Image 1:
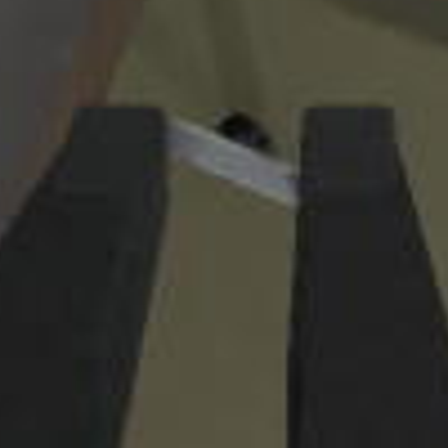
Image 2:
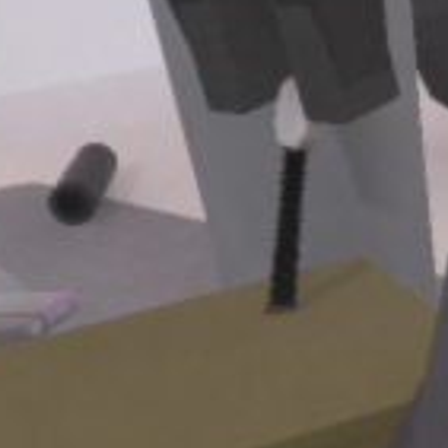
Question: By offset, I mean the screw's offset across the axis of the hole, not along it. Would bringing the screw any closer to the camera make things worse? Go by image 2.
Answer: Yes
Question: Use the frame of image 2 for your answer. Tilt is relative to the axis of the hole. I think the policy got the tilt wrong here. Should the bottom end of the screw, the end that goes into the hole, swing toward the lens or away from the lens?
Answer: away
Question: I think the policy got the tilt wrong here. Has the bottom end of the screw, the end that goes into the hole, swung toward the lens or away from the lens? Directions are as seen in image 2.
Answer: toward
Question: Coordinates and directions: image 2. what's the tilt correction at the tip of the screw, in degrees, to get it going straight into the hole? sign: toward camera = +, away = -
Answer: -13°
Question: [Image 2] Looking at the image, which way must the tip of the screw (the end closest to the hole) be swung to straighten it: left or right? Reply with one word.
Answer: right
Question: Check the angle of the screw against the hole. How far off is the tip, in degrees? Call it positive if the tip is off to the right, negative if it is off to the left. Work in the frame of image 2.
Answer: -15°
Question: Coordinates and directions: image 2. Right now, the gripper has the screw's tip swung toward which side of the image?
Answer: Left
